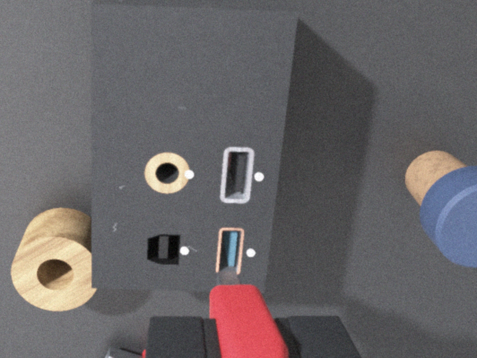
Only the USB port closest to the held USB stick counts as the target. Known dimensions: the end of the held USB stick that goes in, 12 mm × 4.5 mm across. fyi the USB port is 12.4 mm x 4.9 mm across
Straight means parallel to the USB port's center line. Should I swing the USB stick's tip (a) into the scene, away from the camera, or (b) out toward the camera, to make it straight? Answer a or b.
b
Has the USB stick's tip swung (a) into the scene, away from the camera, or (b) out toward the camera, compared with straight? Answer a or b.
a
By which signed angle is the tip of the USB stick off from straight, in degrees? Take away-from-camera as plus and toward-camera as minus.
+15°
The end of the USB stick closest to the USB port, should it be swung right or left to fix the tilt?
It should be swung right.
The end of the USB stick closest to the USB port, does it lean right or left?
It leans left.
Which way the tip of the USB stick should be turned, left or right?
It should be turned to the right.
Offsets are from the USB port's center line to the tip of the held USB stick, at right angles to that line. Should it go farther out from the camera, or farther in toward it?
Farther in toward the camera, 1.2 mm.
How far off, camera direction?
1.2 mm too far from the camera.
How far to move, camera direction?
1.2 mm toward the camera.
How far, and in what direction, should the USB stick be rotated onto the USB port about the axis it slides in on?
2 degrees clockwise
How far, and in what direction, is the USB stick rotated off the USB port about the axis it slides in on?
2 degrees counterclockwise
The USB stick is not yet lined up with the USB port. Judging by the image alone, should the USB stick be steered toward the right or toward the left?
Toward the right
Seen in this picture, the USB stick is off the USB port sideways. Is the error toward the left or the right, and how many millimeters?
Toward the left, 2.9 mm
